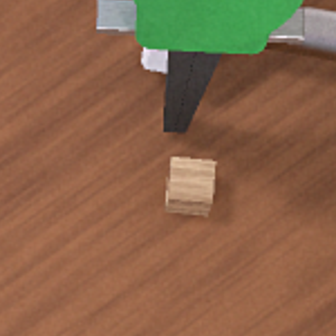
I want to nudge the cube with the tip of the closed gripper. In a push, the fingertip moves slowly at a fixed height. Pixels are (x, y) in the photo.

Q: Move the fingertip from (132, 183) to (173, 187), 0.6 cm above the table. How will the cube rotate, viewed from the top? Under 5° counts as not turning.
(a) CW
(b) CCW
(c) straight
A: c
